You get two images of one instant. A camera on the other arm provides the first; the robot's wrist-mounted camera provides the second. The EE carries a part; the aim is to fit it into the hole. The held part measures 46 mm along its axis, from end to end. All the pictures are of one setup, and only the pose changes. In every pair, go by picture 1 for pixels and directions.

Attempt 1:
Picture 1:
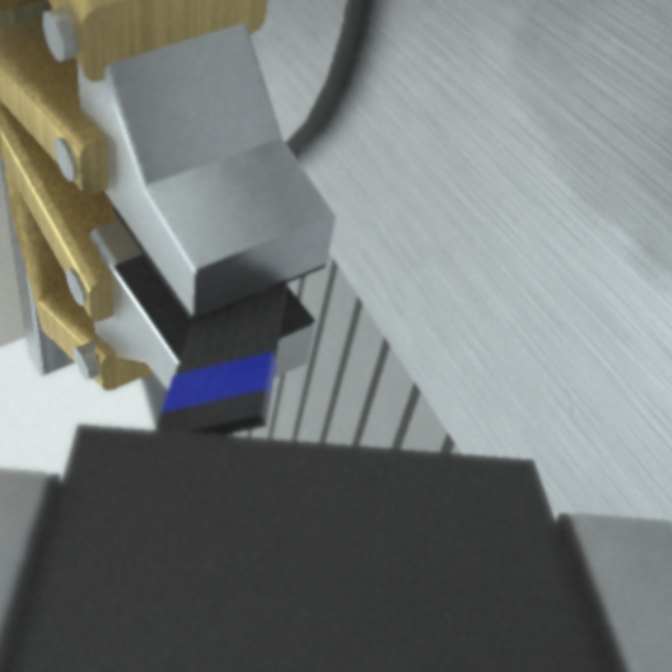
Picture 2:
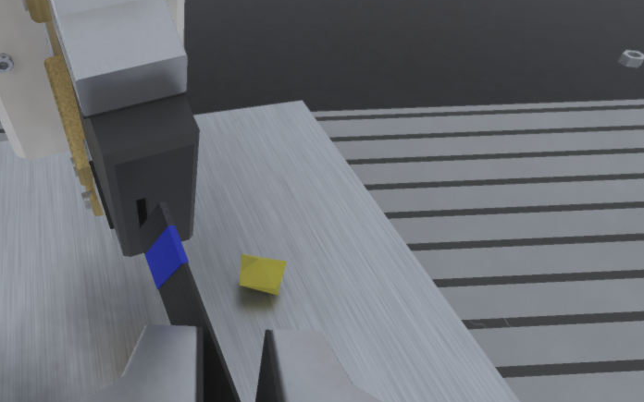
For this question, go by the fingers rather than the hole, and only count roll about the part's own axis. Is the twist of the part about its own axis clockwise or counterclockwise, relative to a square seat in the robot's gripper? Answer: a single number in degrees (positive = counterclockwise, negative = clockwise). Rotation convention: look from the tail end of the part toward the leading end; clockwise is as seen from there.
-26

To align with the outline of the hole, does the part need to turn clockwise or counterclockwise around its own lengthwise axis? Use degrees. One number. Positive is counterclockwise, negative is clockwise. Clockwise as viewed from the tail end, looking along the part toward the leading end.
23

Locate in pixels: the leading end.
(208, 433)

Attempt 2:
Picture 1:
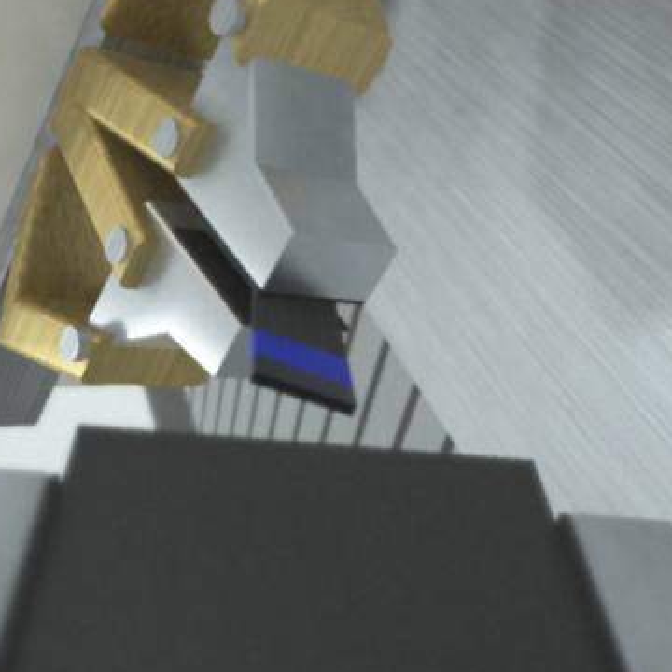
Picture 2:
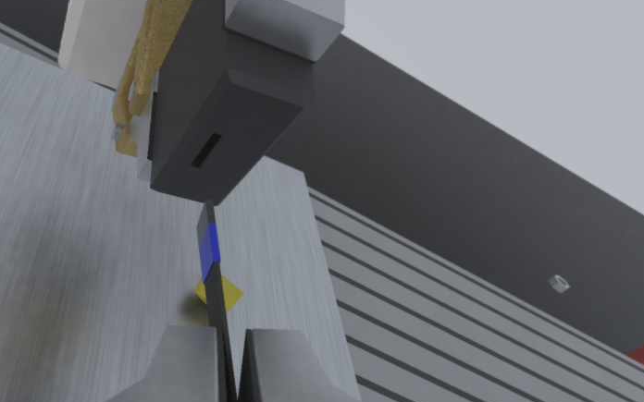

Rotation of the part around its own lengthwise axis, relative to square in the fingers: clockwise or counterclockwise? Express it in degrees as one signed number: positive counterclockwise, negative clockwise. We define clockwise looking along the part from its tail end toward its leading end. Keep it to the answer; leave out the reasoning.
-6

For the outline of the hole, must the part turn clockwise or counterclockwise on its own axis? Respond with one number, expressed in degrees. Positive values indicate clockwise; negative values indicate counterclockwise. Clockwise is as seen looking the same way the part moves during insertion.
15

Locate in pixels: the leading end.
(303, 394)

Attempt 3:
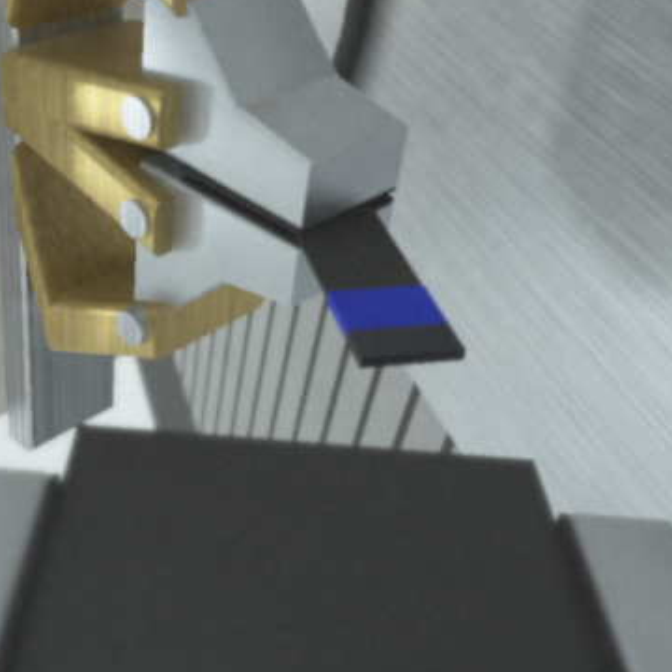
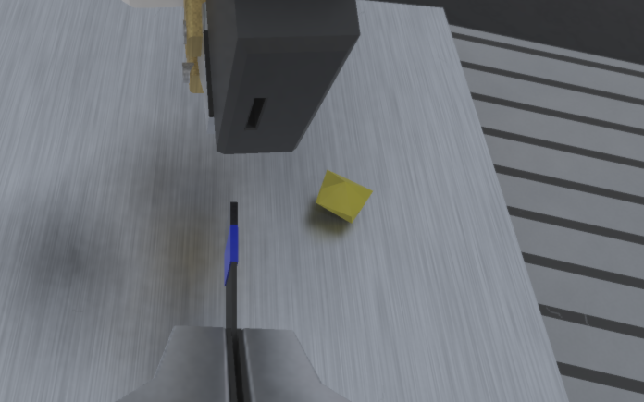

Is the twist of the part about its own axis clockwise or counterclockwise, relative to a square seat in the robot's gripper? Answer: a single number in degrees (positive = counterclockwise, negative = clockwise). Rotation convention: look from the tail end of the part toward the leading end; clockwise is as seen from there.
-1

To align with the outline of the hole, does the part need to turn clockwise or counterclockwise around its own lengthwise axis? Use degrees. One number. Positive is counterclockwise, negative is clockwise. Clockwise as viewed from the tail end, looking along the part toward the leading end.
1

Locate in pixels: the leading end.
(413, 359)

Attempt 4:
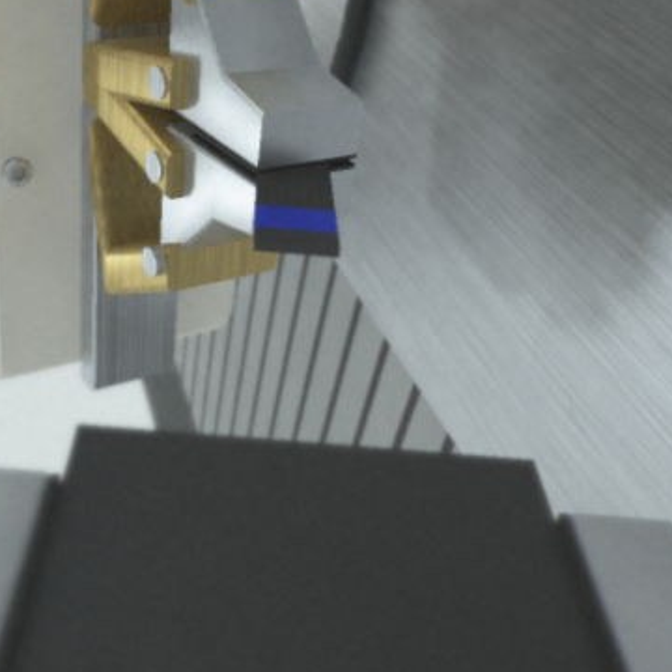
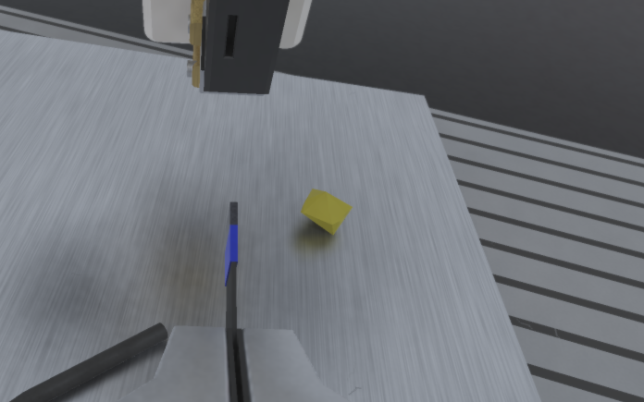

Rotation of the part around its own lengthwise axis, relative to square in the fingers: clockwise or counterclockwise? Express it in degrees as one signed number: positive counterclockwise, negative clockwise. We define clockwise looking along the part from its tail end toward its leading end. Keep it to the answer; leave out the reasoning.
0

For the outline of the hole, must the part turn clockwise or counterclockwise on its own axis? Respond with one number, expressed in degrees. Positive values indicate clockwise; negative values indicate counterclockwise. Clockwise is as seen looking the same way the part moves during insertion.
0

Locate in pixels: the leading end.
(296, 249)

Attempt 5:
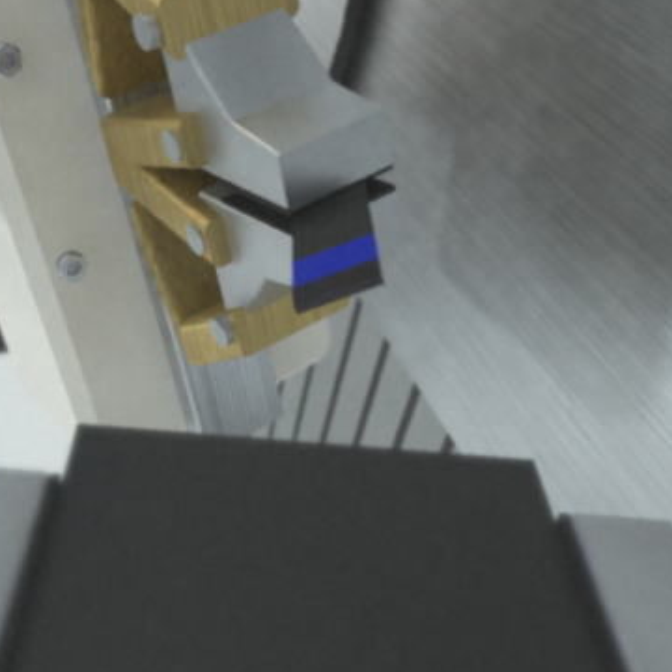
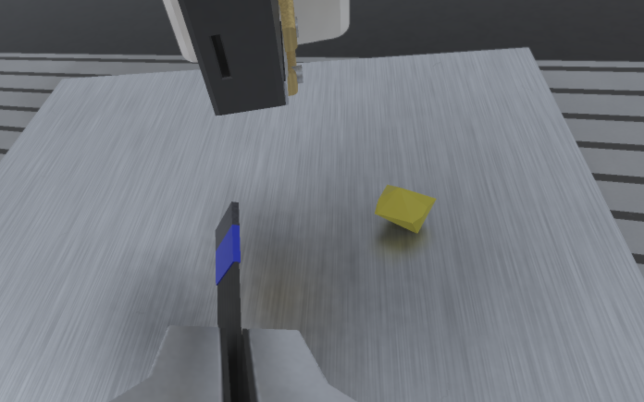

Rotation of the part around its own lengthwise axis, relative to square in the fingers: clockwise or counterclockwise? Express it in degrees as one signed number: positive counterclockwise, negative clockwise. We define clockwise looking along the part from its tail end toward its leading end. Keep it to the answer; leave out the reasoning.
-11

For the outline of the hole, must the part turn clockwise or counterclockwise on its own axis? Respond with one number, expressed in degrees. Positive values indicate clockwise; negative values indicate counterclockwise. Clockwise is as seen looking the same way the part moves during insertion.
-28

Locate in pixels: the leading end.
(338, 295)
